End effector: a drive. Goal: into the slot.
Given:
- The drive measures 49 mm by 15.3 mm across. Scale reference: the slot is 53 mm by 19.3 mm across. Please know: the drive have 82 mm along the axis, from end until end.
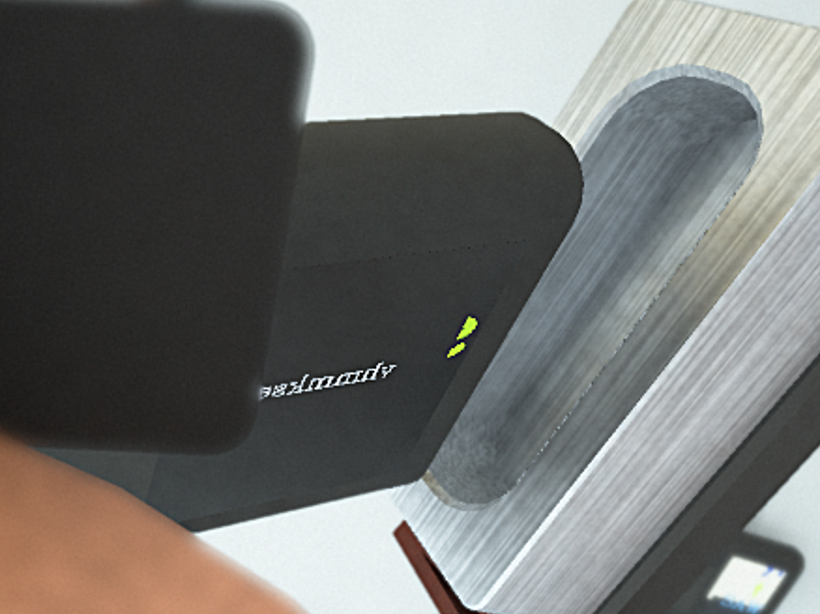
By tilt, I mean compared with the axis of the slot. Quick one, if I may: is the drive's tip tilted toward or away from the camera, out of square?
Away
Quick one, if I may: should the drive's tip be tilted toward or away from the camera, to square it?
Toward
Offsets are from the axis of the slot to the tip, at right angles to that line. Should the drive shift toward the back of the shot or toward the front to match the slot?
Toward the front
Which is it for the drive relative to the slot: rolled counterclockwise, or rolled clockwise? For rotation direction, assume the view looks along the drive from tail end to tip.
clockwise
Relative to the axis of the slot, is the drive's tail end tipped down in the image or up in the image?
down
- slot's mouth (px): [554, 301]
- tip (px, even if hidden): [450, 318]
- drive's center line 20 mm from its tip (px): [302, 341]
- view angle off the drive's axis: 48°
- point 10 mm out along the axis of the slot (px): [486, 277]
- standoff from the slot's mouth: 9 mm
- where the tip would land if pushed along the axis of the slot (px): [513, 338]
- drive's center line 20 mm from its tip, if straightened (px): [304, 270]
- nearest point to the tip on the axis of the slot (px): [490, 278]
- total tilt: 22°
